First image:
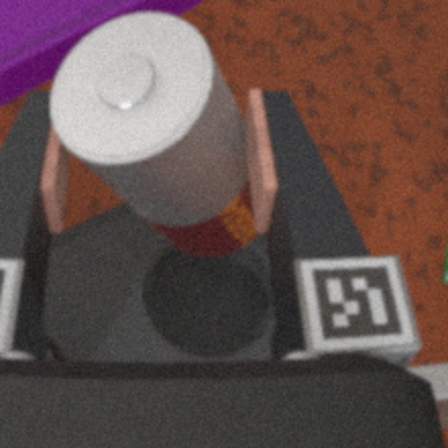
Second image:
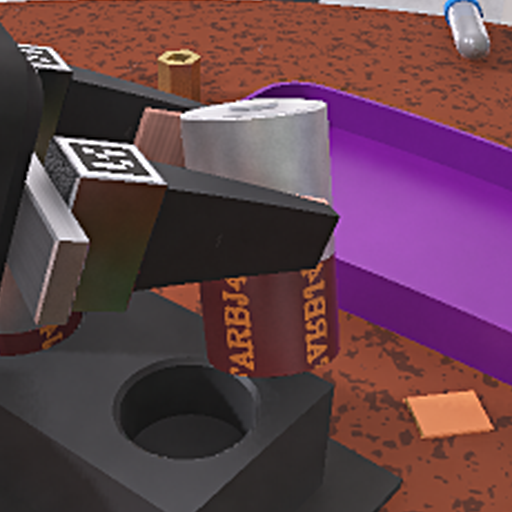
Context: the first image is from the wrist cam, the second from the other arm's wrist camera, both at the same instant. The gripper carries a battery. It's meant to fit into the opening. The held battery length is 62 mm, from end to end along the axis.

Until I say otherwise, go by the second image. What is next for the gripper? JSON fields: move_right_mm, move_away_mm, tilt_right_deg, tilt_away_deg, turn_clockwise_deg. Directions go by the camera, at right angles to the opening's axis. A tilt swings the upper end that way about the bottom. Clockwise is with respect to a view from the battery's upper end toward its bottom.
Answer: {"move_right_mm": -21.3, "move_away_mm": -9.3, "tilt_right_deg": 6, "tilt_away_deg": -19, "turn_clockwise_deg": 0}
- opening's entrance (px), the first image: (211, 290)
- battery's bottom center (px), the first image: (213, 197)
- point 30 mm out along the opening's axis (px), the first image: (221, 264)
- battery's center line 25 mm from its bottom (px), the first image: (185, 160)
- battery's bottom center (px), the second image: (273, 351)
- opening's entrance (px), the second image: (187, 405)
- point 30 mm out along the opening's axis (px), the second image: (183, 310)
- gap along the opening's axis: 9.9 mm
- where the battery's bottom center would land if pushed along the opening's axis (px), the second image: (272, 381)
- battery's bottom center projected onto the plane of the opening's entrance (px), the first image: (210, 209)
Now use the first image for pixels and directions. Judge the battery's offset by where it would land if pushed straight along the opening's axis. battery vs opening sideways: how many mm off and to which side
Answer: 6.4 mm, left
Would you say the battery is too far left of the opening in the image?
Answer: Yes
